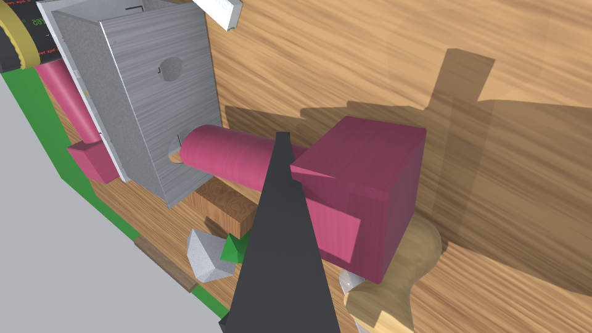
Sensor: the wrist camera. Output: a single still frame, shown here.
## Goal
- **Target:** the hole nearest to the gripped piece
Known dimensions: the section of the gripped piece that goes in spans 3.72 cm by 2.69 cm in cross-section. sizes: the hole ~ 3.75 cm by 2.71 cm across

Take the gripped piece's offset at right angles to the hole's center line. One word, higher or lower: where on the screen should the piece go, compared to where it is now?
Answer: lower

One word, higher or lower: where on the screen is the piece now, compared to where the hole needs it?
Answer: higher

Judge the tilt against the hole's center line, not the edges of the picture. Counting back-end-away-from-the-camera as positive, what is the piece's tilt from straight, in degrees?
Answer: -8 degrees

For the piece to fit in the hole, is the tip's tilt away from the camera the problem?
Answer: Yes

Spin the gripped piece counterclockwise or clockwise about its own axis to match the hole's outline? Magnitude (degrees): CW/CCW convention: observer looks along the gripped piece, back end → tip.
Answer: 1° counterclockwise

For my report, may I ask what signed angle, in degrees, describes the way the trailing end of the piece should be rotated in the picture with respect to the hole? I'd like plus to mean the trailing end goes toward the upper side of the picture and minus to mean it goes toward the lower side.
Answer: -6°

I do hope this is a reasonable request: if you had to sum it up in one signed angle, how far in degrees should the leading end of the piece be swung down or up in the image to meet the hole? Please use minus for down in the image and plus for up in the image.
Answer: +6°
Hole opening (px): [190, 144]
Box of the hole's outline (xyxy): [168, 124, 210, 164]
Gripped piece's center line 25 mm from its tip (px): [227, 152]
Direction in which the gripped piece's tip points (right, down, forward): [-0.83, -0.23, 0.51]
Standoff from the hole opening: 12 mm
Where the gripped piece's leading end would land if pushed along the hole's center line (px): [189, 139]
